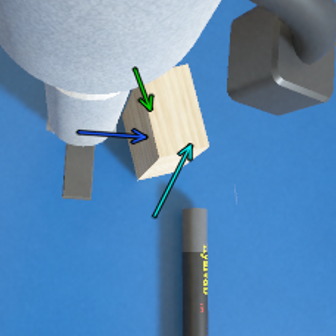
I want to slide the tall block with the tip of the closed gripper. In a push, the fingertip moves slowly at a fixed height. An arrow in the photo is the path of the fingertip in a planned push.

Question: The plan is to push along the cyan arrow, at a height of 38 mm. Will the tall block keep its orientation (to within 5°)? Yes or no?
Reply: No
